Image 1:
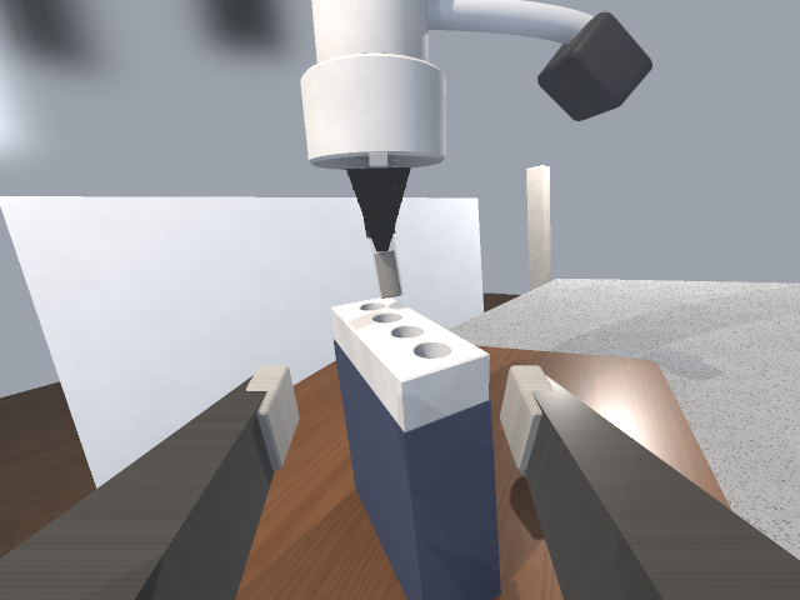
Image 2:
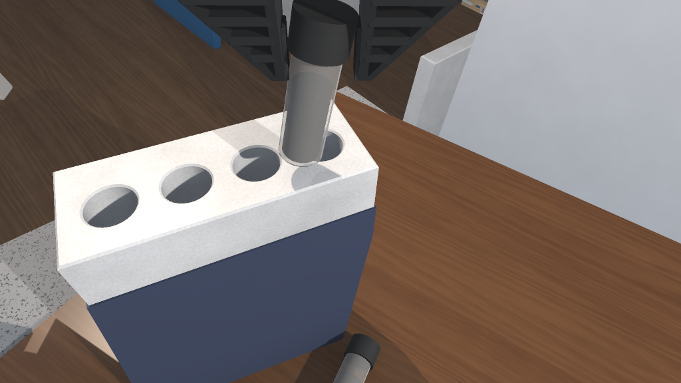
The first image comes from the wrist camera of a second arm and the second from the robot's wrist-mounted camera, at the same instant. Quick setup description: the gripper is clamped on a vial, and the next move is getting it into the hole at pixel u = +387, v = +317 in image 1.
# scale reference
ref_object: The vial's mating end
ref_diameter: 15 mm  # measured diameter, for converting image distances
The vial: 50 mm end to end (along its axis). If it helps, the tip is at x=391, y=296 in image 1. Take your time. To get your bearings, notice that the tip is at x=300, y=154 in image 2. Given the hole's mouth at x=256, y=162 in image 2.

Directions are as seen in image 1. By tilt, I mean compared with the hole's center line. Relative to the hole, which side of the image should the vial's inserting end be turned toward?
Left

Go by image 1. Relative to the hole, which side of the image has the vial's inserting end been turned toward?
Right

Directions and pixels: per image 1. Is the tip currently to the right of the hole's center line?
yes

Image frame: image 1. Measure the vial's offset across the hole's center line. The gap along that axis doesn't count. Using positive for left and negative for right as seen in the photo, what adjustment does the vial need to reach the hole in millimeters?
+3.4 mm

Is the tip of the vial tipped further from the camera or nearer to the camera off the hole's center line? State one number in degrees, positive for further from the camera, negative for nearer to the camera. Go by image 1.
-10

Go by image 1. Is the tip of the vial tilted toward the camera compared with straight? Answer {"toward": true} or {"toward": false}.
{"toward": true}

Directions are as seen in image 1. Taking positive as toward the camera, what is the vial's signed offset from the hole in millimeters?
-16.2 mm
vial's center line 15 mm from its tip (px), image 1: x=387, y=272
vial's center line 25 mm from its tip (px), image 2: x=311, y=90
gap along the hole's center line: 7.8 mm
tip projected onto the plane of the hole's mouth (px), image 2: x=301, y=169
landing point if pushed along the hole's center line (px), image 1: x=392, y=308
